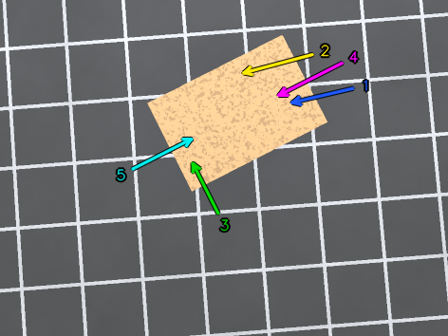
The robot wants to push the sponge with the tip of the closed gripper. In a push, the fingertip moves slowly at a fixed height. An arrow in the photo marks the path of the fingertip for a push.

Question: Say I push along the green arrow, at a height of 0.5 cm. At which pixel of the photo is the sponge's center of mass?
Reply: (237, 114)

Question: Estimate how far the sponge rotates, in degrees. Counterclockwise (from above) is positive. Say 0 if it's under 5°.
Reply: -21
